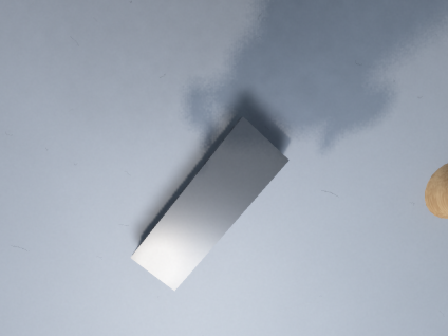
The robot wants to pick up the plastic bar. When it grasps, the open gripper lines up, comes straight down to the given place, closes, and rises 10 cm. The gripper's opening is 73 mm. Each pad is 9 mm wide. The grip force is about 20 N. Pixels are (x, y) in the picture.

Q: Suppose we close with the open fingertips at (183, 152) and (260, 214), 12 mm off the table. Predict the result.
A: It's held firmly, and lifts cleanly.
